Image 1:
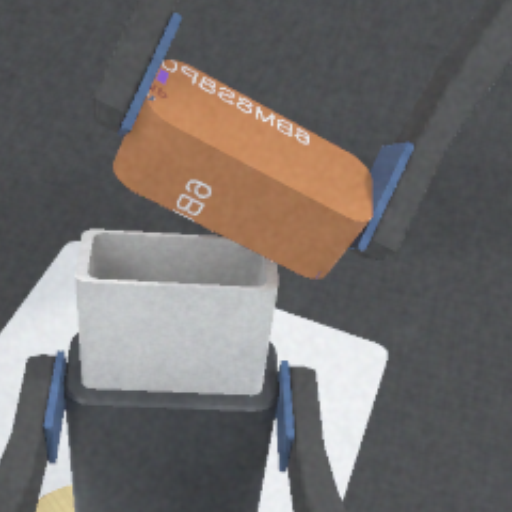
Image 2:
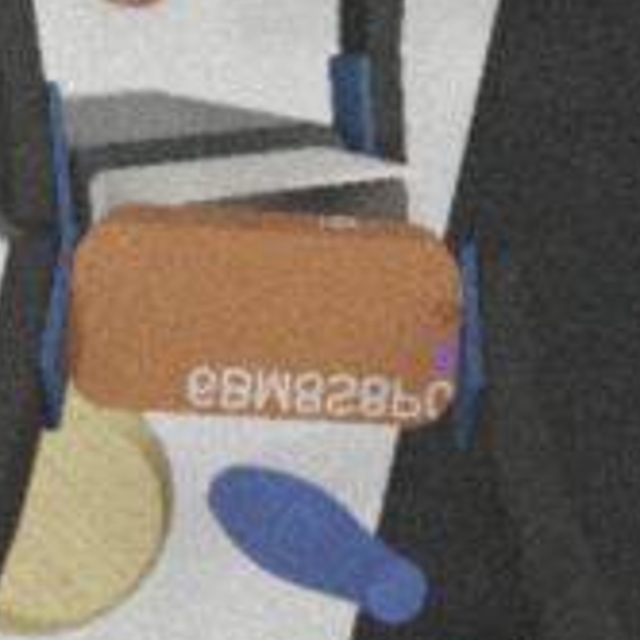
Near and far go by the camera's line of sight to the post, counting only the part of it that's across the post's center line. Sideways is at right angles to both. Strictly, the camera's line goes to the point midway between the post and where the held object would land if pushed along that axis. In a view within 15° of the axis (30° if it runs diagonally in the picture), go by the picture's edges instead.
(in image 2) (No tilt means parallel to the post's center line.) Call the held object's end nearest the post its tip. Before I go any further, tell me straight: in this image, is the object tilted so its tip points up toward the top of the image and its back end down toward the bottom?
Yes
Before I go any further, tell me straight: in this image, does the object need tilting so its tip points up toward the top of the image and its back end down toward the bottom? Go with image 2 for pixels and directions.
No
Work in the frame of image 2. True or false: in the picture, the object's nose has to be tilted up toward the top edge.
False
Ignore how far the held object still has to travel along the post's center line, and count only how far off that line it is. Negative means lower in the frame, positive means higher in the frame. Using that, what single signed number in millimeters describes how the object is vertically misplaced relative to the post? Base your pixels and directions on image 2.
-7.0 mm
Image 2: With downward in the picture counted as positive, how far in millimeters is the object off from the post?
+7.0 mm
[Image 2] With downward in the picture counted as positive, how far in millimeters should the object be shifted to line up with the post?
-7.0 mm
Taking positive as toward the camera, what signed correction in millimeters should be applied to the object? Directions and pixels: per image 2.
-4.3 mm
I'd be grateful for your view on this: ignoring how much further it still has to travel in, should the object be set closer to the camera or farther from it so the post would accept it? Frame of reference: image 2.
farther
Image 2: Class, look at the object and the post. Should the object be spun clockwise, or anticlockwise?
anticlockwise
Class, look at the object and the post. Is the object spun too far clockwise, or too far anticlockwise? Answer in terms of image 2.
clockwise
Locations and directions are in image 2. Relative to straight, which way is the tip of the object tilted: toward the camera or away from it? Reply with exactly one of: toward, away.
away
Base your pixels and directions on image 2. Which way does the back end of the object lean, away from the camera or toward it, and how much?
Toward the camera, 21 degrees.
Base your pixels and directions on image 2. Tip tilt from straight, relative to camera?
21° away from the camera.
